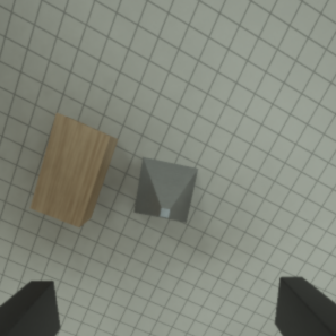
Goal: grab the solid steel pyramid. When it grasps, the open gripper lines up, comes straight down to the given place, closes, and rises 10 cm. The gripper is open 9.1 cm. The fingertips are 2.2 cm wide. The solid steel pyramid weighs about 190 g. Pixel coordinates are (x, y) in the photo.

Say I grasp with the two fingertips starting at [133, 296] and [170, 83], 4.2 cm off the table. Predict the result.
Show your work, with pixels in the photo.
Way in: clear.
The fingers overlap it by 2.5 cm from their tips.
Width at the pads: 1.2 cm
Once gripped, the pads press on it about 10° from head-on.
Weight: about 190 g
Center of mass: [165, 195], 0.1 cm horizontally from the middle of where it's gripped
The pads can hold that.
Answer: It's held firmly, and lifts cleanly.
